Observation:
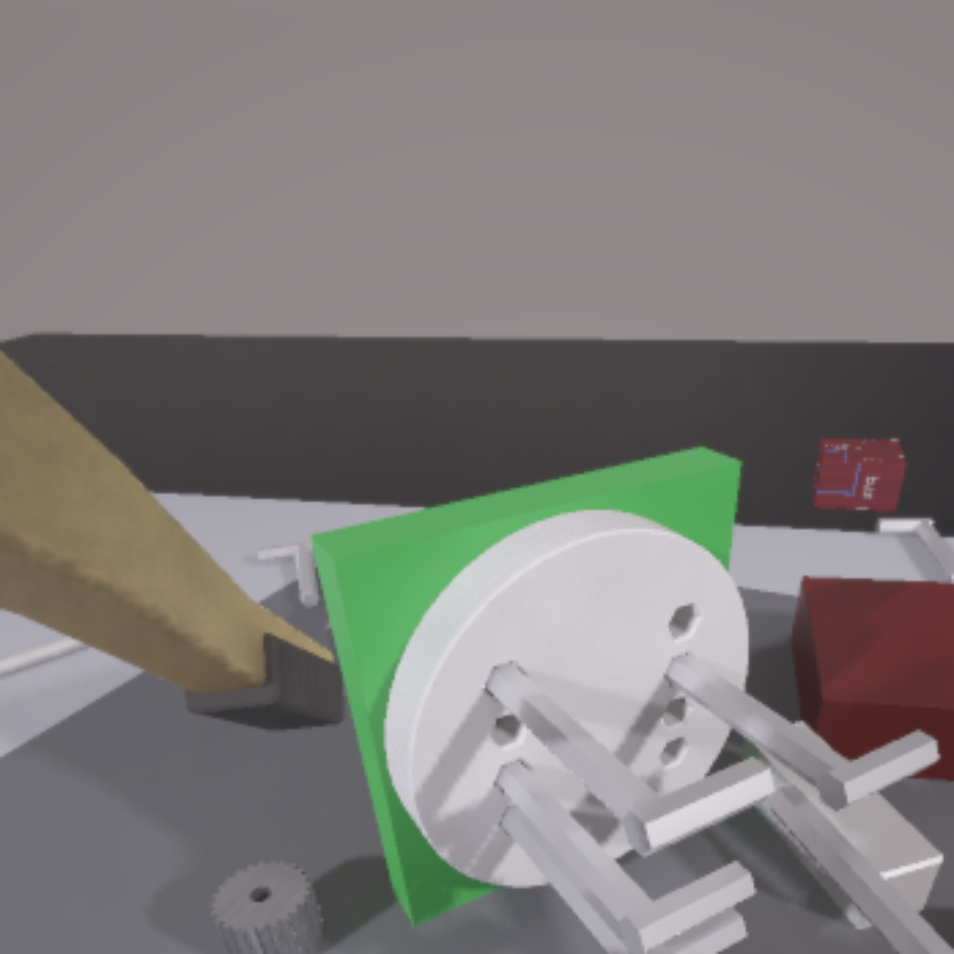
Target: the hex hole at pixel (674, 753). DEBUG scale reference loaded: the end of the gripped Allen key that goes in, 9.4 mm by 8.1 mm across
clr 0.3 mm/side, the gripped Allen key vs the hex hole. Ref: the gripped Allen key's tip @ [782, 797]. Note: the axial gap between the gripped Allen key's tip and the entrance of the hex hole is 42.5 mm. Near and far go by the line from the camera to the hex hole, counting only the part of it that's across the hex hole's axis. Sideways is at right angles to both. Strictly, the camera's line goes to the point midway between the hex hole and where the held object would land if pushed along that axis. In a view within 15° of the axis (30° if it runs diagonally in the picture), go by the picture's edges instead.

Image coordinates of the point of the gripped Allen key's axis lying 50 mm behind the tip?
[912, 939]
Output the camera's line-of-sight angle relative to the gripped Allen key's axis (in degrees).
51 deg
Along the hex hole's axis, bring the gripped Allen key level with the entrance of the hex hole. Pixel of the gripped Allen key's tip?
[679, 719]
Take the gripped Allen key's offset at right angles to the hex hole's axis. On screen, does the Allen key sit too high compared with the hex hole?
Yes
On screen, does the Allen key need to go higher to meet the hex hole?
No
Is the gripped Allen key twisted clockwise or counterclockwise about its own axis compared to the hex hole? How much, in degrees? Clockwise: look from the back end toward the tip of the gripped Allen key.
Can't tell exactly from this view: probably between 10 deg clockwise and 23 deg counterclockwise. A closer look or another angle would help.
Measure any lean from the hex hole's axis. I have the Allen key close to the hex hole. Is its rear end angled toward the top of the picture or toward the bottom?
Bottom
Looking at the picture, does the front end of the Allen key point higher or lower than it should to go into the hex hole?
higher
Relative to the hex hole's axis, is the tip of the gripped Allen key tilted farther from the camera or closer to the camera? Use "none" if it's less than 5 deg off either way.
Farther
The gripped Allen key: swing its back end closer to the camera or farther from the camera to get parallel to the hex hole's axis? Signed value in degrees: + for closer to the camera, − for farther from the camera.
-10
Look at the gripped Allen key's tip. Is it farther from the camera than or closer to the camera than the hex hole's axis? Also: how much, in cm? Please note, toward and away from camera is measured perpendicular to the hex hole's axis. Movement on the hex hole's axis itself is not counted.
Closer, 0.84 cm
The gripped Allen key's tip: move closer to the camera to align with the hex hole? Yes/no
No
